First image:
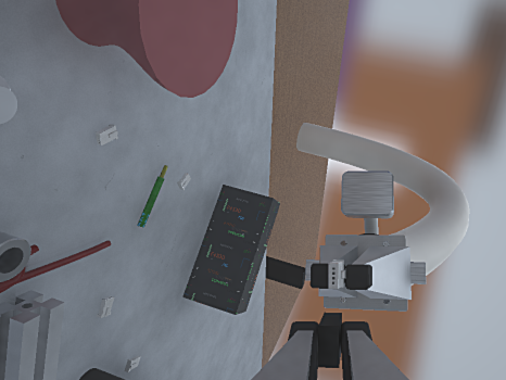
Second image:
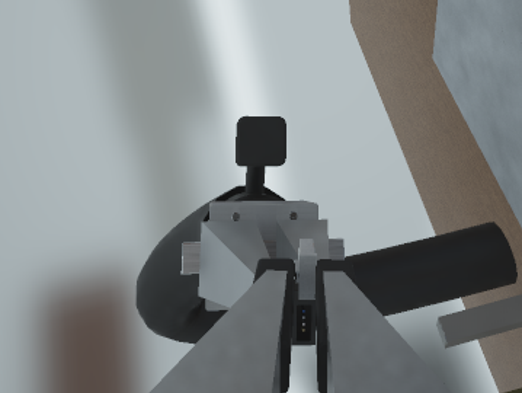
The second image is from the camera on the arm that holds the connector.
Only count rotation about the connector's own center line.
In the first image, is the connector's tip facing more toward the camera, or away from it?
toward
